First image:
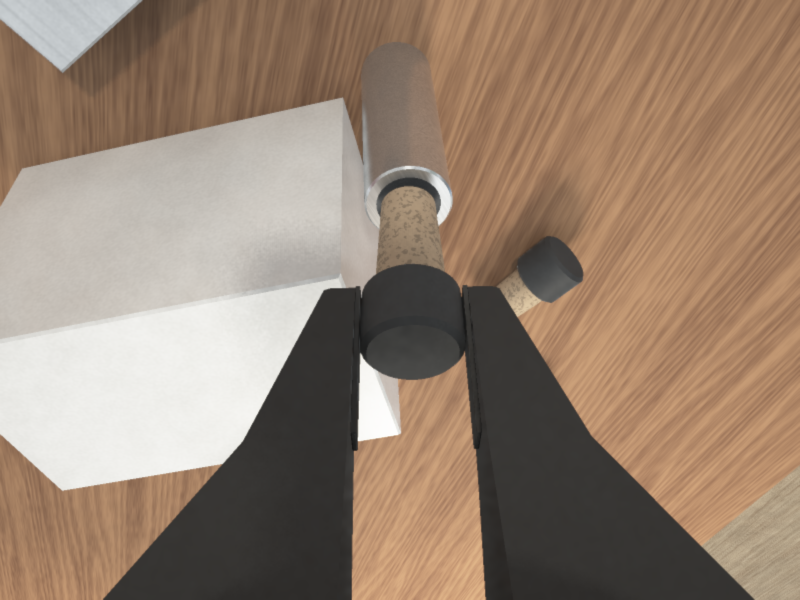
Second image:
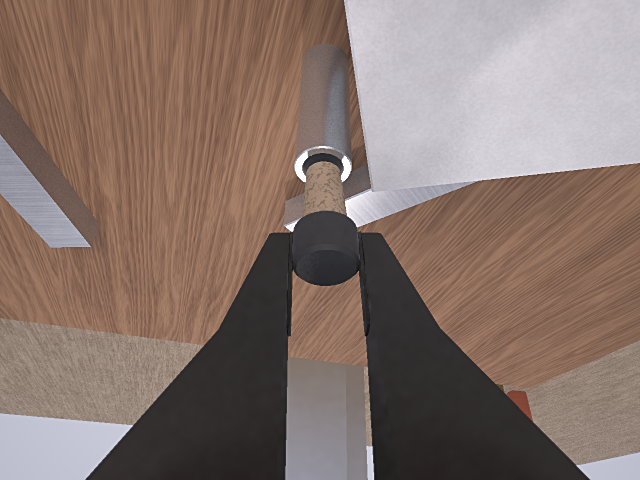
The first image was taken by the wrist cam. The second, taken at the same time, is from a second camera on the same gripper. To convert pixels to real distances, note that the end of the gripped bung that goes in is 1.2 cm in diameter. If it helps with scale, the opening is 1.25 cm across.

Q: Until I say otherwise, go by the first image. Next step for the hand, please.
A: Swing the gripped bung's tail end 3° right and 5° toward the camera, pivoting on its leading end. Shift the gripped bung 0.8 mm away from the camera. Then push it straight in.
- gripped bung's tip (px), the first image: (408, 207)
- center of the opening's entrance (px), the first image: (408, 204)
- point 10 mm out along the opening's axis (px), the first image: (411, 237)
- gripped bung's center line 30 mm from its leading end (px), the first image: (412, 332)
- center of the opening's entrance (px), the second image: (322, 168)
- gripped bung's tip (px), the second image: (323, 175)
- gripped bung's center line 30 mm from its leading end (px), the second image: (325, 255)
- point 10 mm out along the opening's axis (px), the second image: (322, 194)
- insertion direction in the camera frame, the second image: [0.02, -0.81, 0.58]
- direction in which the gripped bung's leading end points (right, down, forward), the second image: [-0.02, -0.76, 0.65]
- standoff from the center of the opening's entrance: 1.9 mm
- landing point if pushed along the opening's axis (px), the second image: (323, 170)
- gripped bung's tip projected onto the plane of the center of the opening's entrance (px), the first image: (407, 201)
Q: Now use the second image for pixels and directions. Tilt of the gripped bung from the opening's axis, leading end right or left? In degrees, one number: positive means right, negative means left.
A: -2
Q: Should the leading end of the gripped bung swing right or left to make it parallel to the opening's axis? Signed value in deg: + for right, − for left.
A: 2
